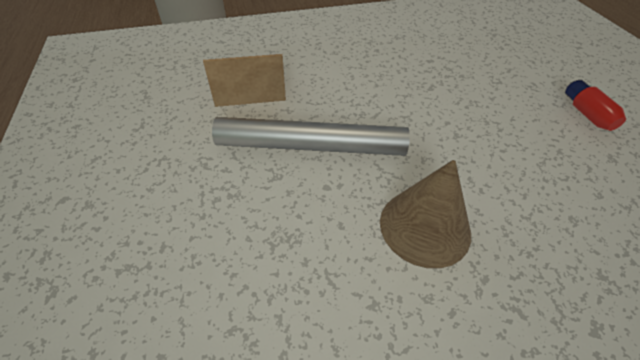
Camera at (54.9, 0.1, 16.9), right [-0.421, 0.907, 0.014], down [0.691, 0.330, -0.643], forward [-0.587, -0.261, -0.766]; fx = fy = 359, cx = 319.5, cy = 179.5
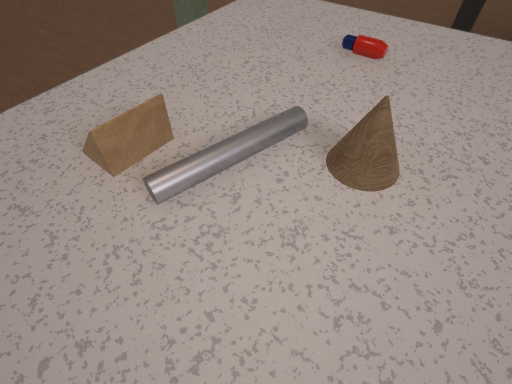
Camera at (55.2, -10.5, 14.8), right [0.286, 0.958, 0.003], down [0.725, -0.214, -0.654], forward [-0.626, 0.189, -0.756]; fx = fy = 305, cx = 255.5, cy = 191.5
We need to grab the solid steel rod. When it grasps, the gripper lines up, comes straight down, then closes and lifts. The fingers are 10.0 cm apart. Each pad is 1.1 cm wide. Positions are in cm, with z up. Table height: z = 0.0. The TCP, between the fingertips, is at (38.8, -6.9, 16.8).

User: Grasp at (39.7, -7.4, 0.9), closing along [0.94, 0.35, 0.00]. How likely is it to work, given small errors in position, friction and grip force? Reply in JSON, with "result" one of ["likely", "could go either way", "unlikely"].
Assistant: {"result": "likely"}
